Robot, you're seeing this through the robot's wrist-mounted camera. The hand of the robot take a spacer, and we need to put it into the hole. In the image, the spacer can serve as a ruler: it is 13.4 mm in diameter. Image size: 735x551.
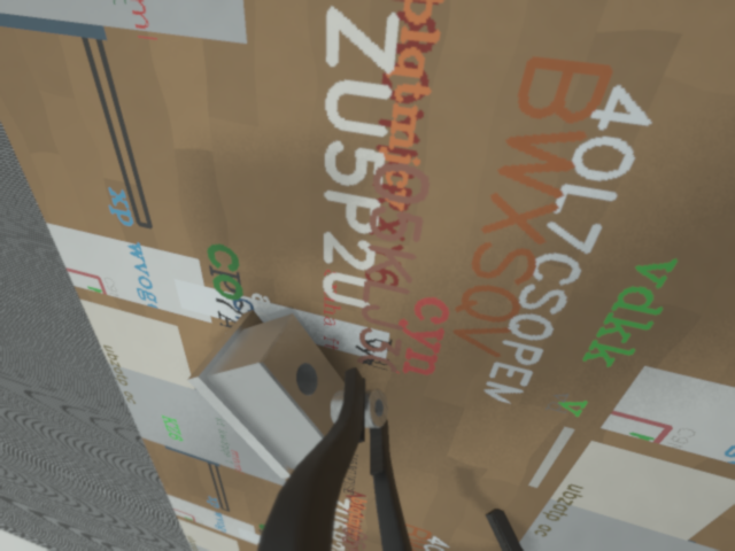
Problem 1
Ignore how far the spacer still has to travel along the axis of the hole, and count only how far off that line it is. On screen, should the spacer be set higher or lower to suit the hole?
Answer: higher
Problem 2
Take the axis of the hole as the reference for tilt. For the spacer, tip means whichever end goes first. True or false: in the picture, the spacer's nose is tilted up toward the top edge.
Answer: True
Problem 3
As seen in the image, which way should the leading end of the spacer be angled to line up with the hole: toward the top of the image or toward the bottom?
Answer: bottom
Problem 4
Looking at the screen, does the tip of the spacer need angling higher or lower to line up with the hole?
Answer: Lower
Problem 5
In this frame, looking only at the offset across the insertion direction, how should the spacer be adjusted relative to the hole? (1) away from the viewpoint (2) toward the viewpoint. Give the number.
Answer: 1
